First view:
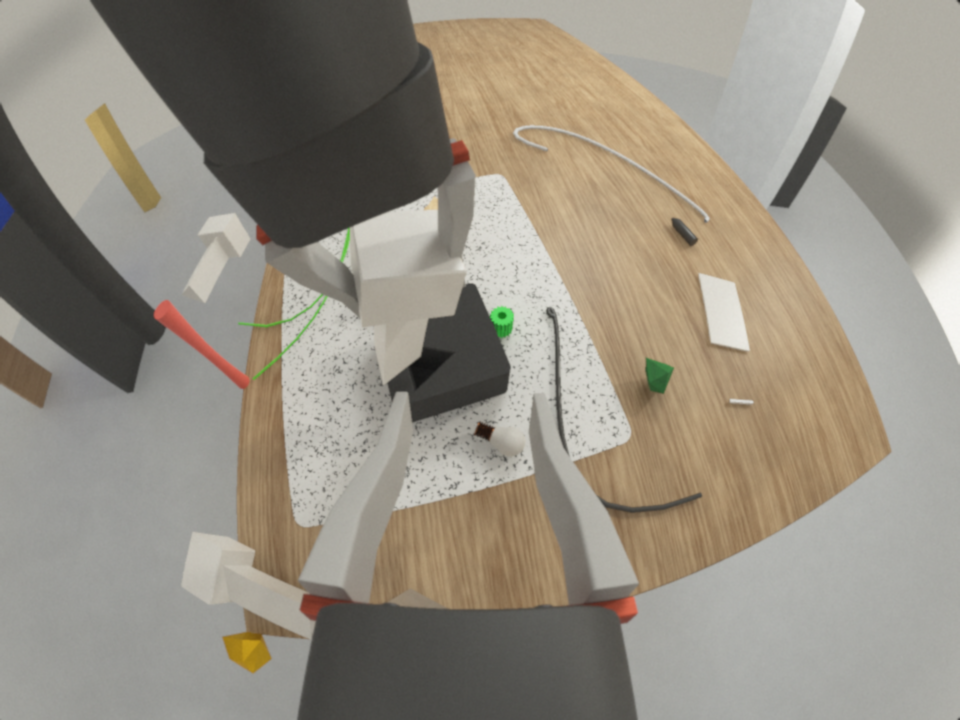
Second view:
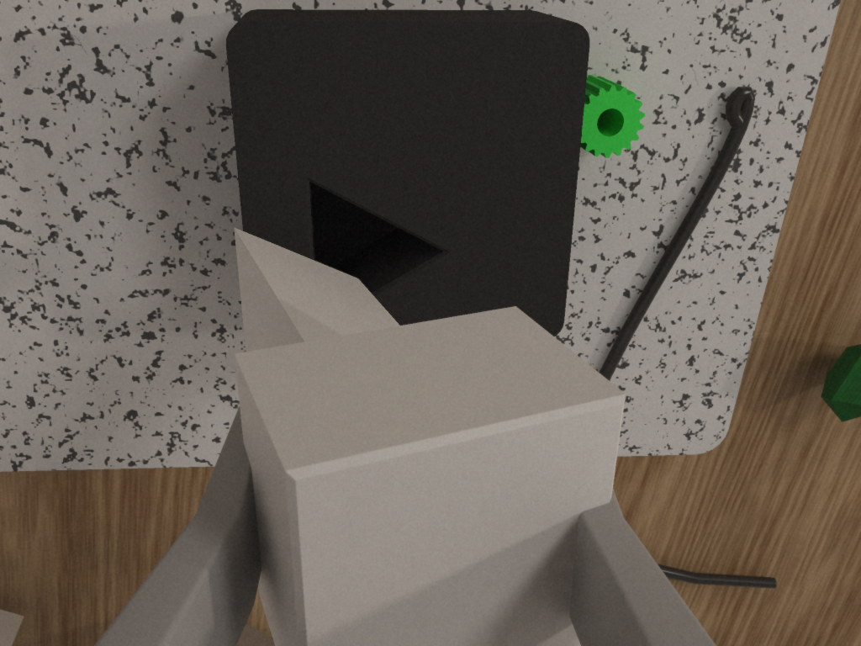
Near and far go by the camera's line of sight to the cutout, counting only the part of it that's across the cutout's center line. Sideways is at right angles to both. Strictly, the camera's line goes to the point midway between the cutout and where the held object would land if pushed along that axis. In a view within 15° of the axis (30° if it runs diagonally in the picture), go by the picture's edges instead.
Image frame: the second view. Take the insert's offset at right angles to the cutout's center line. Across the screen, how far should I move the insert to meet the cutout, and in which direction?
21.4 mm to the right
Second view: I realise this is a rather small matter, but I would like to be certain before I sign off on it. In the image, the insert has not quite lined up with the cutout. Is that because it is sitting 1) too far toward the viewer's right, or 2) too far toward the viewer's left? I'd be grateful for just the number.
2
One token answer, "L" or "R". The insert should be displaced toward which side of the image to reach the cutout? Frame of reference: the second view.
R
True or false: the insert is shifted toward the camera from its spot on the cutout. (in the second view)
False
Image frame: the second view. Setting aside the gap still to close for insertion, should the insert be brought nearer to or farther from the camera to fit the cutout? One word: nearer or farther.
nearer
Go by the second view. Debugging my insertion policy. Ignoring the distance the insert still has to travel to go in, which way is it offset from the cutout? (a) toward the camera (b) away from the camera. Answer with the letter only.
b
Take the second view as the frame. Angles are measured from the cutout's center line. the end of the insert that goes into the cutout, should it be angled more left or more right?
right
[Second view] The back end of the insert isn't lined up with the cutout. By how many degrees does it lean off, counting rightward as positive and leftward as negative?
+15°
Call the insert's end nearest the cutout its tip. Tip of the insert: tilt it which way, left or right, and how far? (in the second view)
15° to the right
